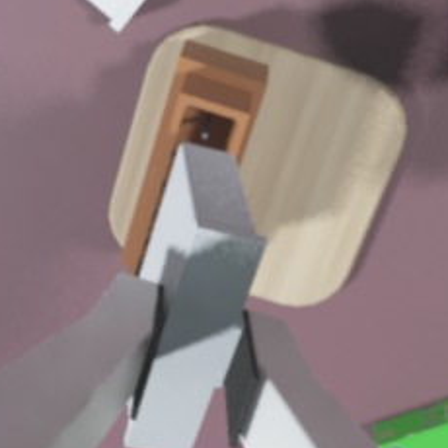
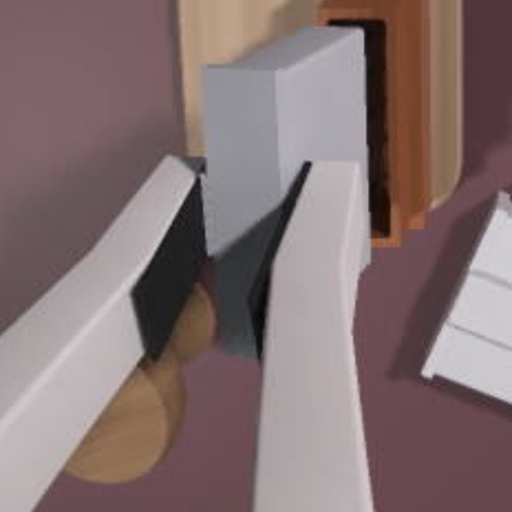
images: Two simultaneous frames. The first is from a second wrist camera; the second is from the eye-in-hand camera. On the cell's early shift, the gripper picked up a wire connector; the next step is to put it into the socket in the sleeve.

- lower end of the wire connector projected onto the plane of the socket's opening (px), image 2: (353, 122)
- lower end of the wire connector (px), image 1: (177, 244)
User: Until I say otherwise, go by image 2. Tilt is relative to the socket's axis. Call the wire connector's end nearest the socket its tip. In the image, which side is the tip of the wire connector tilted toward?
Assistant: Right
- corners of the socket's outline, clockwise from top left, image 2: (325, 18), (385, 18), (391, 238), (334, 237)
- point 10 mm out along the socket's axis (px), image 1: (177, 229)
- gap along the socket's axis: 12.4 mm
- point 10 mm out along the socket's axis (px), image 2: (346, 151)
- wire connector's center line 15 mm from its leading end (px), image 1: (184, 293)
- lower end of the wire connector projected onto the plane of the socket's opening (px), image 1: (184, 213)
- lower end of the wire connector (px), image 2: (338, 147)
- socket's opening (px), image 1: (183, 205)
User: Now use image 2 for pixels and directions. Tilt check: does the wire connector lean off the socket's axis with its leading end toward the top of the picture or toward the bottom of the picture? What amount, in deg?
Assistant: down, 1°
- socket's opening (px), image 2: (358, 131)
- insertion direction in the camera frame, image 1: [0.08, -0.47, 0.88]
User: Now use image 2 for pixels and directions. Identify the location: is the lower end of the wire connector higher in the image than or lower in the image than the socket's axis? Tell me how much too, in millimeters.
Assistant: higher, 1.3 mm
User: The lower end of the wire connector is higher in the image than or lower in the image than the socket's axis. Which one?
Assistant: higher
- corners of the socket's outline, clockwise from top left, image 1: (186, 103), (239, 120), (180, 298), (131, 283)
